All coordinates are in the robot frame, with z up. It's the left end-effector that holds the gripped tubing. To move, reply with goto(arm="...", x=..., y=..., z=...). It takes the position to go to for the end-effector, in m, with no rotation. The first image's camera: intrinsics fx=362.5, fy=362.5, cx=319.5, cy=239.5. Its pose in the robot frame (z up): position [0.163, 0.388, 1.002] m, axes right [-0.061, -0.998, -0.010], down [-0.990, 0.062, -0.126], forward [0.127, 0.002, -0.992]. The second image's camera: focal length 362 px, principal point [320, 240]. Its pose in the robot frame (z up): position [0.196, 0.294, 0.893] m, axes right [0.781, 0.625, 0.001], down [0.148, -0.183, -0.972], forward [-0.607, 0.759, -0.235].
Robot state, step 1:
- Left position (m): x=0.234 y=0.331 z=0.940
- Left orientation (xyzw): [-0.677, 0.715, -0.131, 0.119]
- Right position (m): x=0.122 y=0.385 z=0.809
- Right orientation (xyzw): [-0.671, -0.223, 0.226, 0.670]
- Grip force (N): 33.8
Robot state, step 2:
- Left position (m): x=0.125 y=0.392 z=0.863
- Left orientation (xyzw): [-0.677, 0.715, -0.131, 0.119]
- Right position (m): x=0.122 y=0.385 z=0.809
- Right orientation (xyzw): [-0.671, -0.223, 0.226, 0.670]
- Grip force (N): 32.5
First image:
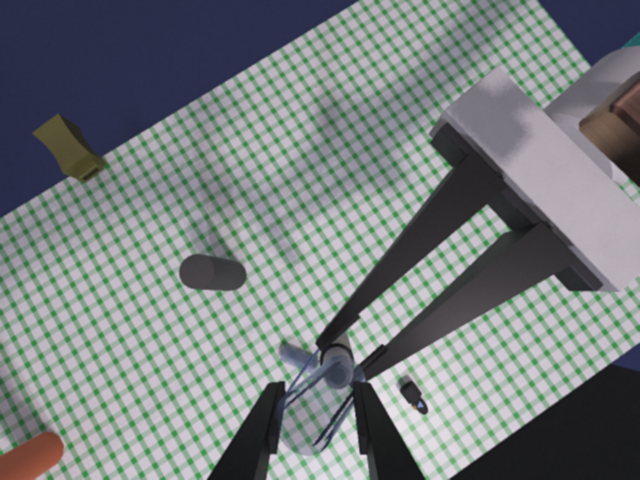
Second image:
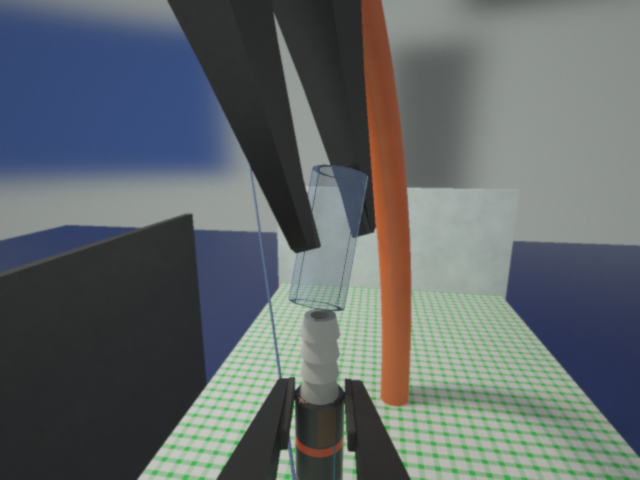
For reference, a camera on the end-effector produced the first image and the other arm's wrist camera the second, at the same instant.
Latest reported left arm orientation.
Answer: [-0.677, 0.715, -0.131, 0.119]
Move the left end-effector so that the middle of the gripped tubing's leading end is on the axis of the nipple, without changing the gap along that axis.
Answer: goto(arm="left", x=0.125, y=0.394, z=0.863)
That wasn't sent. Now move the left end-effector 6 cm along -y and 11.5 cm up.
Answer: goto(arm="left", x=0.125, y=0.332, z=0.978)
